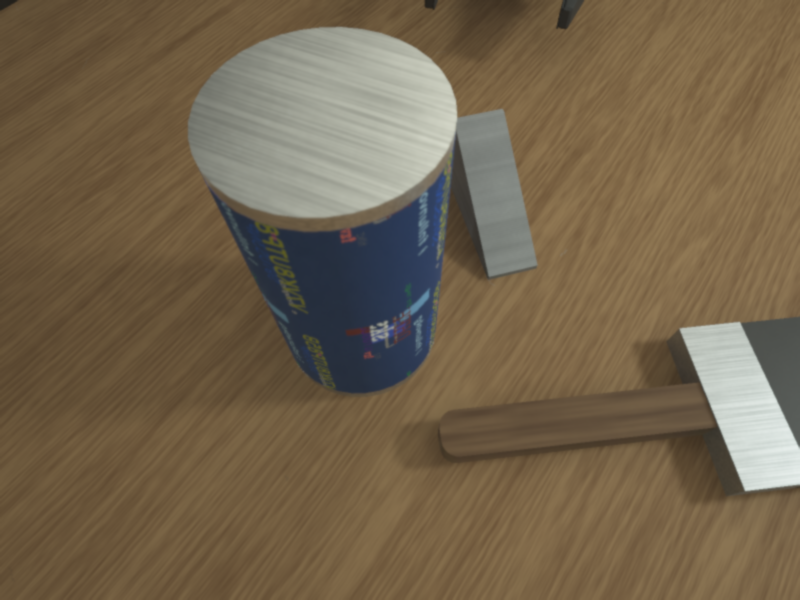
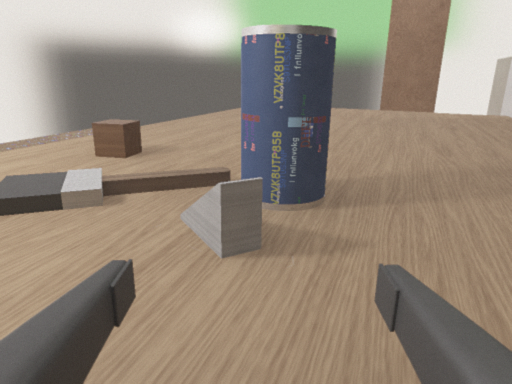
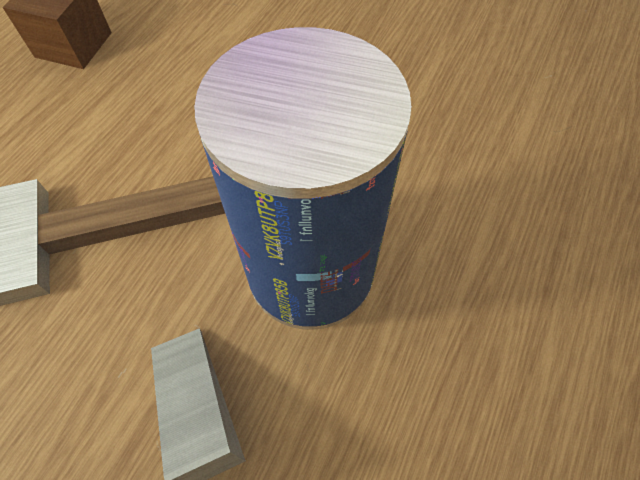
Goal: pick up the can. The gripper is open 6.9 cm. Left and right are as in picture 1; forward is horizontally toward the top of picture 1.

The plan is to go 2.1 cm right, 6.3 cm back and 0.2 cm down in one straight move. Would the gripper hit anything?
No.
